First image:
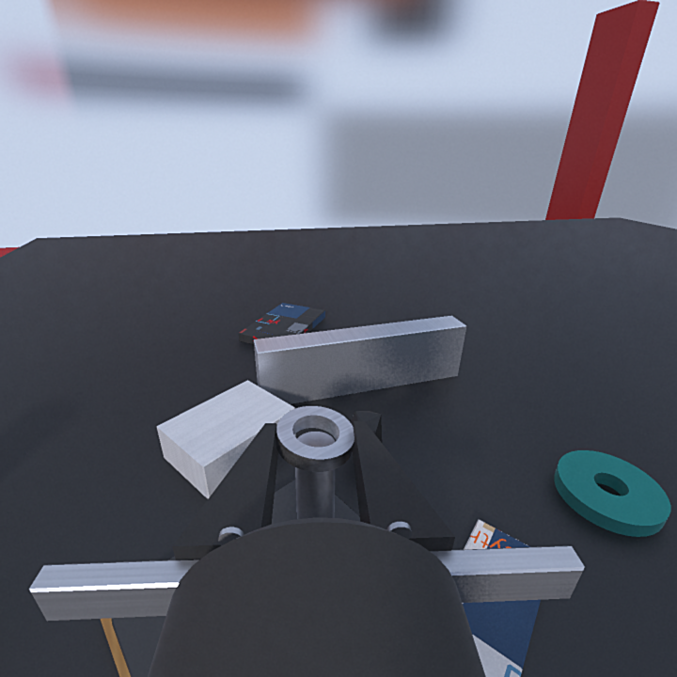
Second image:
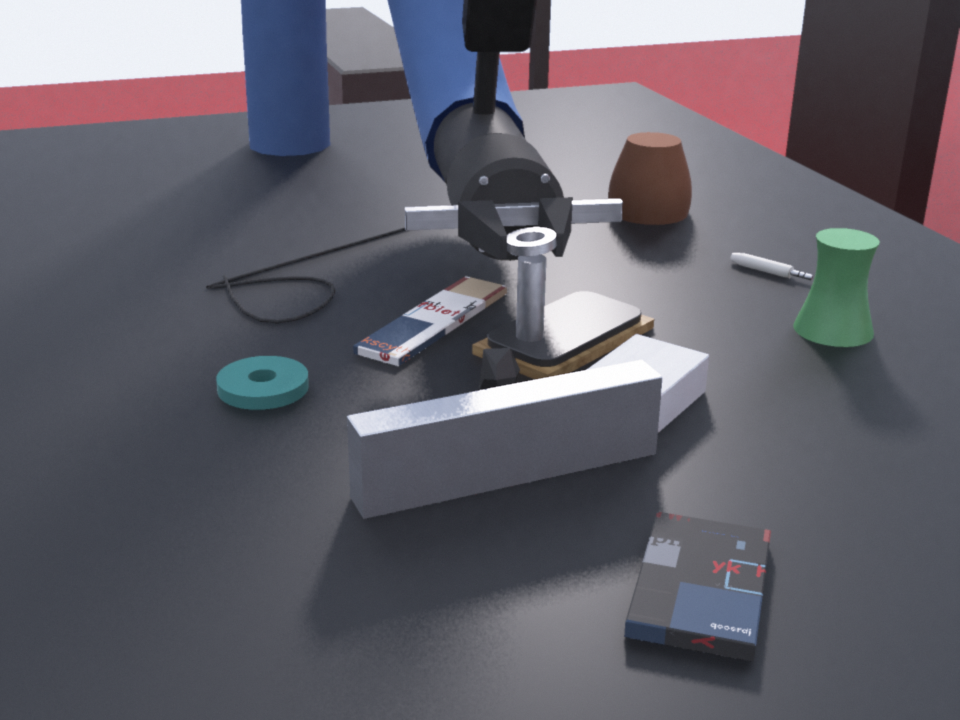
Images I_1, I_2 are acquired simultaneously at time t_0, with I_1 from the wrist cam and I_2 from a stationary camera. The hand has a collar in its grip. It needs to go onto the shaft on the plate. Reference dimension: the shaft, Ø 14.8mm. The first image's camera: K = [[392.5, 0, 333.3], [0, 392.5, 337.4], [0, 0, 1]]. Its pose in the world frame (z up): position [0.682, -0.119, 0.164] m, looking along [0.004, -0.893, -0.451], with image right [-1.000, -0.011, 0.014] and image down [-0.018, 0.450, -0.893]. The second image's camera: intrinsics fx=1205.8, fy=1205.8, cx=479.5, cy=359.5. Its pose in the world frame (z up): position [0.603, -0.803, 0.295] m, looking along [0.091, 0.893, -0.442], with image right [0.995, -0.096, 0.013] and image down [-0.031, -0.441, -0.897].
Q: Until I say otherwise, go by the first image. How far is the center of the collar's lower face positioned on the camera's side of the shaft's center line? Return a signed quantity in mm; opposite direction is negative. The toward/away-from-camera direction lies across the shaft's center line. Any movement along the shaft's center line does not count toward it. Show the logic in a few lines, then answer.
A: The first image: leading end at (314, 443), shaft at (315, 445)
The second image: leading end at (531, 247), shaft at (532, 258)
Let g be the gap along the axis, d the offset away from the first image's camera, and s the offset to the right in the first image
s ≈ -0.2 mm
In the first image it looks 0.6 mm out along the axis: 0.74 g + 0.67 d = 0.6
In the second image it looks 5.7 mm out along the axis: 0.93 g - 0.36 d - 0.08 s = 5.7
Solving: g = 4.5 mm, d = -4.1 mm
So: +4.1
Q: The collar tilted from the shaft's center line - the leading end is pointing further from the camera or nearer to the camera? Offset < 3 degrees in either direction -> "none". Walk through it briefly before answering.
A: If it were straight, the collar would be seen about 48° from end-on
It's seen about 48° from end-on
Its top leans 48 - 48 = 0°
So: none
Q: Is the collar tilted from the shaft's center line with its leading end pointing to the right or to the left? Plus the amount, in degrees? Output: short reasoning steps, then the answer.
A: Leading end at (314, 443)
10 mm back along its center line: (317, 420)
If it were straight, that would be at (314, 419)
The difference has a component of 3.5 px to the right
At about 3.05 px/mm, that's 3.5 / 3.05 = 1.1 mm
Its top leans asin(1.1 / 10) = 6° that way, so its leading end points to the left
So: 6 degrees left
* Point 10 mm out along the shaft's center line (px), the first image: (314, 422)
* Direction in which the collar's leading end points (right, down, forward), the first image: [-0.13, 0.88, 0.45]
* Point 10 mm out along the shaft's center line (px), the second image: (532, 239)
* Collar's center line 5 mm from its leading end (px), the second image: (530, 238)
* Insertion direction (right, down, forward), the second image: [-0.01, 0.90, 0.44]
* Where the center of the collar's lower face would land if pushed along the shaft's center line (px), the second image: (531, 255)
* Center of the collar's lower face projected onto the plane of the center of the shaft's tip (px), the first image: (314, 453)
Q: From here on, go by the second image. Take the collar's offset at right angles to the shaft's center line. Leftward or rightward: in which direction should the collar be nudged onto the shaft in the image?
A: Rightward
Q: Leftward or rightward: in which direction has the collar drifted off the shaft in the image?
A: Leftward
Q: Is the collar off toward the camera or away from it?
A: away
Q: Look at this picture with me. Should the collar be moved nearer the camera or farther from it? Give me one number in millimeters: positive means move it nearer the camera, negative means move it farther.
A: +4.1 mm
